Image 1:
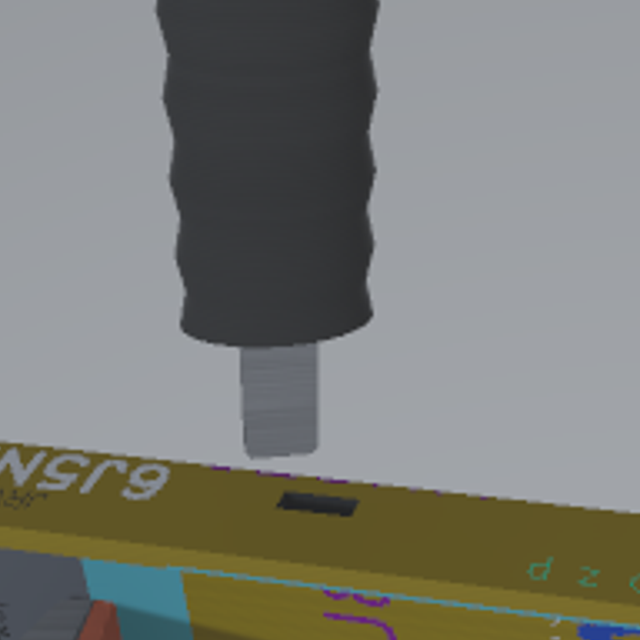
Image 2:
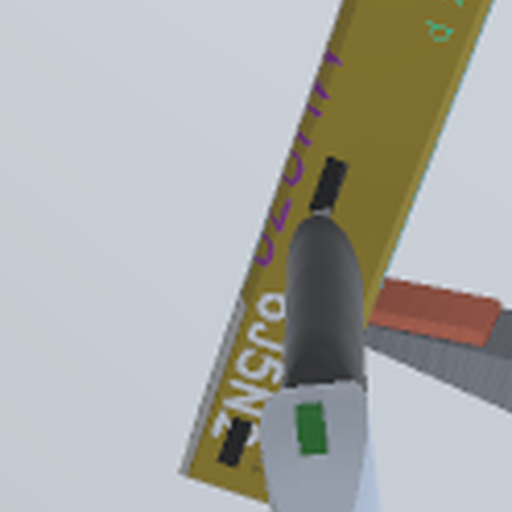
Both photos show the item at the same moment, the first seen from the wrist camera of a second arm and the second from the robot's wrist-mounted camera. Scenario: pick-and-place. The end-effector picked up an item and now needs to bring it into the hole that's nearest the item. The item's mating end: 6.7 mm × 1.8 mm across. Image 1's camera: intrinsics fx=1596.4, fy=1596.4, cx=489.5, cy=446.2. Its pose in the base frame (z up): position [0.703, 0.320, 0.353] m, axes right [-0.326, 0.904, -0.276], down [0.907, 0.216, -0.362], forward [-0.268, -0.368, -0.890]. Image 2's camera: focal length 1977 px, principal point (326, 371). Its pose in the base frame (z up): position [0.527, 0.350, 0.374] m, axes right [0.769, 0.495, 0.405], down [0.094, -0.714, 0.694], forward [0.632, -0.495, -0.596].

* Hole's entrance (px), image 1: (317, 503)
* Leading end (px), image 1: (281, 451)
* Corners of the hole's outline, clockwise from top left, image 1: (284, 490), (360, 499), (351, 517), (275, 508)
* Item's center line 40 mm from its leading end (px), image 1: (270, 54)
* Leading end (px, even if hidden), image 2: (325, 233)
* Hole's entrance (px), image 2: (328, 187)
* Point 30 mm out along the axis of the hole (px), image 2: (297, 311)
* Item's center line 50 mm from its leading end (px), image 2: (324, 433)
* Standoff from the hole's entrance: 0.66 cm
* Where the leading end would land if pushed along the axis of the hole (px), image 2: (331, 208)
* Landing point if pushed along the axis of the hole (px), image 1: (289, 508)
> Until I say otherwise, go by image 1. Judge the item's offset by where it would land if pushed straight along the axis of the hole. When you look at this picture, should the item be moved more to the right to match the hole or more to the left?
right
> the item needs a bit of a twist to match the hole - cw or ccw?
cw
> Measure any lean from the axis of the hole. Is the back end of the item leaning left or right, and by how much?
Right, 5°
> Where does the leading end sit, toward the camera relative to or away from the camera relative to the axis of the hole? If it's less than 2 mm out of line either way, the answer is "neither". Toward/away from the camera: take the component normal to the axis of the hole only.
neither
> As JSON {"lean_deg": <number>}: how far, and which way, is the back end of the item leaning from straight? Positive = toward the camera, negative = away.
{"lean_deg": 7}
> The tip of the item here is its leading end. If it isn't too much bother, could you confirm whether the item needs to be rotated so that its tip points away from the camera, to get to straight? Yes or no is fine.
No
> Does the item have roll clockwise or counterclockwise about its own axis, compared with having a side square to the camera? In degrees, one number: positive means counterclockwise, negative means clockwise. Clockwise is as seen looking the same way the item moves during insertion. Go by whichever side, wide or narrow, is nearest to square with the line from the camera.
5
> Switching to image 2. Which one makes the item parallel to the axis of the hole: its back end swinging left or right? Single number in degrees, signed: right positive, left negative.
-5
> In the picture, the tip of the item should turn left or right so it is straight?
right
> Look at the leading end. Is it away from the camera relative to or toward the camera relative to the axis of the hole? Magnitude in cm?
Away, 0.26 cm
